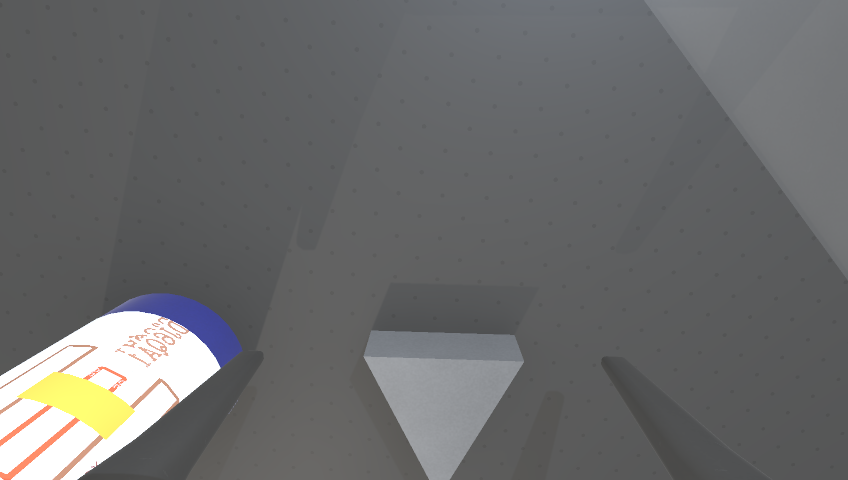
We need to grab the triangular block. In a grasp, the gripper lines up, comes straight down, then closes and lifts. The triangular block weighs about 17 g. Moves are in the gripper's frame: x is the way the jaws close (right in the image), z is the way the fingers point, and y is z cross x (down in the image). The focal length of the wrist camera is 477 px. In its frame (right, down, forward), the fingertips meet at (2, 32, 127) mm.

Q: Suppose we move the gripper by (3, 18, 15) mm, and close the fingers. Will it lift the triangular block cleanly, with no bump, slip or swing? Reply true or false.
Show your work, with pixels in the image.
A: Open fingertips: (295, 386) and (589, 391)
Their height above the table: 10 mm
Way in: clear.
The fingers overlap it by 7 mm from their tips.
Width at the pads: 33 mm
Once gripped, the pads press on it about 25° from head-on.
Weight: about 17 g
Center of mass: (441, 391), 2 mm horizontally from the middle of where it's gripped
The pads can hold that.
Answer: true

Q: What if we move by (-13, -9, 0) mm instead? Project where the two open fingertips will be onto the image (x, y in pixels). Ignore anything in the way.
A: (213, 324) and (556, 329)

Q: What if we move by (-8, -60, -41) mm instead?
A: (93, 130) and (679, 134)

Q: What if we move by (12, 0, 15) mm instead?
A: (321, 332) and (625, 337)
